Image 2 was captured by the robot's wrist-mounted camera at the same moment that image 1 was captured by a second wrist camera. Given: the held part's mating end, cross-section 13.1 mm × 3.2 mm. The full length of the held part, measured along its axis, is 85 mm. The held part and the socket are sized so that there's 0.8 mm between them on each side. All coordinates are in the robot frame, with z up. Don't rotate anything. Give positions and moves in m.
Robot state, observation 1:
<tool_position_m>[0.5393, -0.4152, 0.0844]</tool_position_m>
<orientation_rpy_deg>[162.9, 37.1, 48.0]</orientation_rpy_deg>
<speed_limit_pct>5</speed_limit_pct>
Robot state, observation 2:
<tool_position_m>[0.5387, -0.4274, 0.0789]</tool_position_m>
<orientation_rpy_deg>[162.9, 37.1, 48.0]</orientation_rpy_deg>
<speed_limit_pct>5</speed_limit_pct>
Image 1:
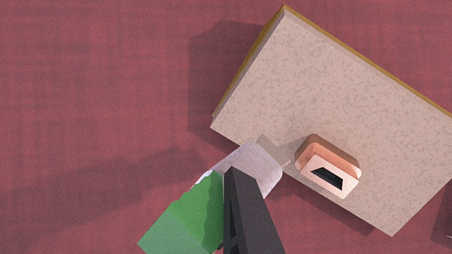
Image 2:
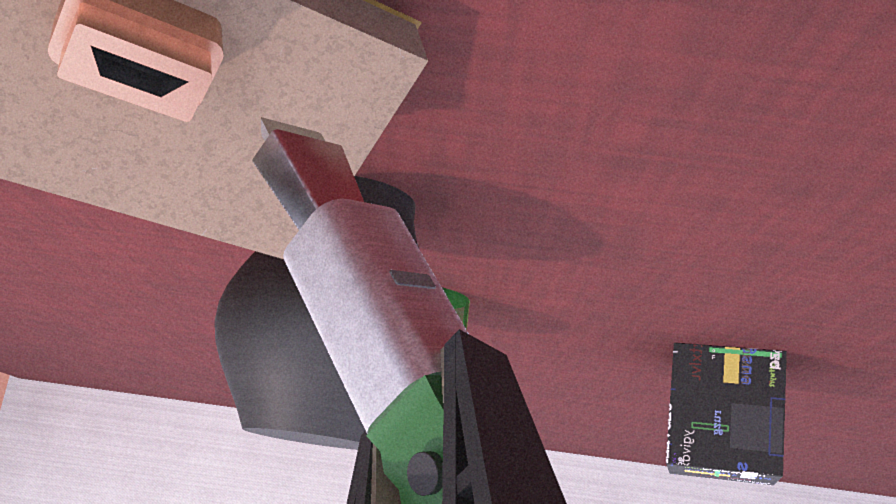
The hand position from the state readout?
[0.5387, -0.4274, 0.0789]

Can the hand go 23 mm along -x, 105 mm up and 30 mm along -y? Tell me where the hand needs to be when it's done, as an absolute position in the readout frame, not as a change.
[0.5157, -0.4574, 0.1839]

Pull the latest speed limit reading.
5%

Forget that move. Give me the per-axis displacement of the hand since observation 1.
[-0.0006, -0.0122, -0.0055]
